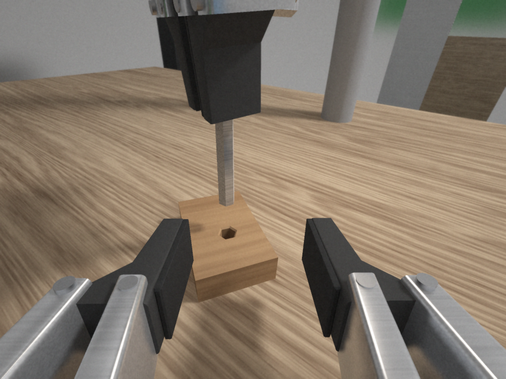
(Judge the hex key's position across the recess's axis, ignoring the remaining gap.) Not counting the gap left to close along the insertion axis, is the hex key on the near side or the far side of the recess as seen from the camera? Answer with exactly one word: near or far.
far
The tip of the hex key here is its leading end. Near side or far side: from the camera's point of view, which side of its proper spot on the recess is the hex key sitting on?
Far side
